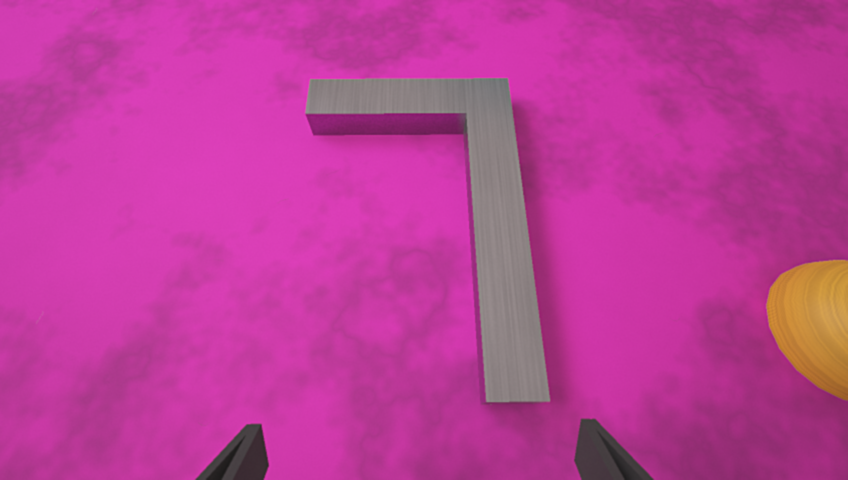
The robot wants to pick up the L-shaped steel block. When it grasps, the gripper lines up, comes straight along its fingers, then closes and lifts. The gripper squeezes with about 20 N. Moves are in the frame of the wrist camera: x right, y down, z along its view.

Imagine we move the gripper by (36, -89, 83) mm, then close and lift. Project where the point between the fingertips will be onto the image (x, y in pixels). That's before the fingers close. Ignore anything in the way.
(501, 159)

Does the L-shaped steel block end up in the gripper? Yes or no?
No
